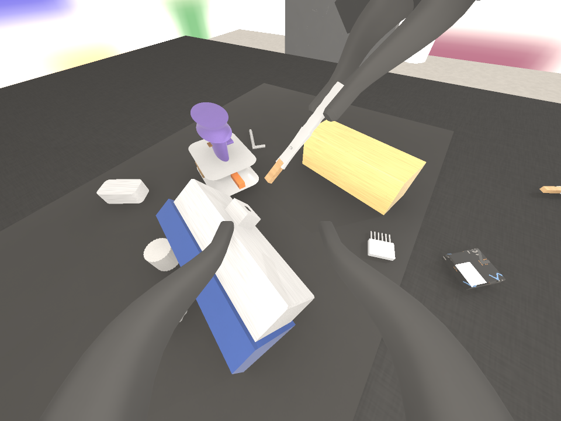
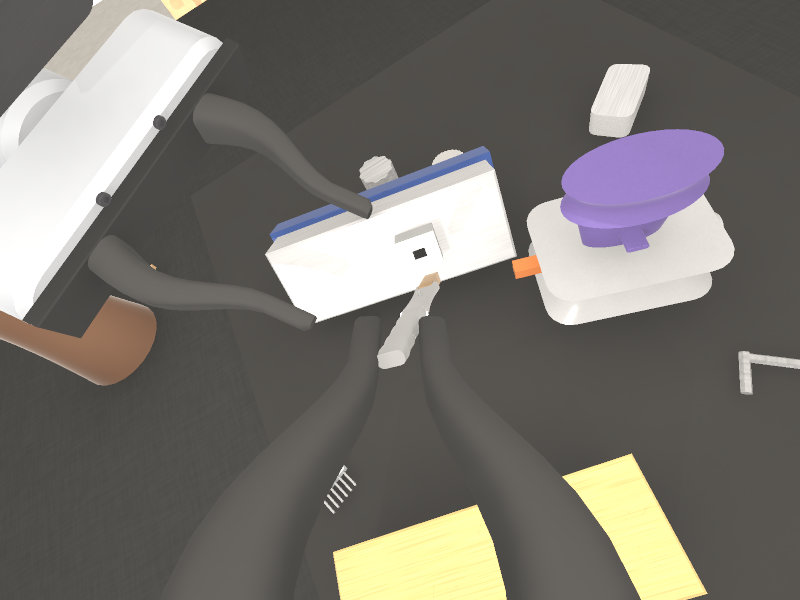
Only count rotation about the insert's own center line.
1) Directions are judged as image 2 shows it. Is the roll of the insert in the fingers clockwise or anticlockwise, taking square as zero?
anticlockwise
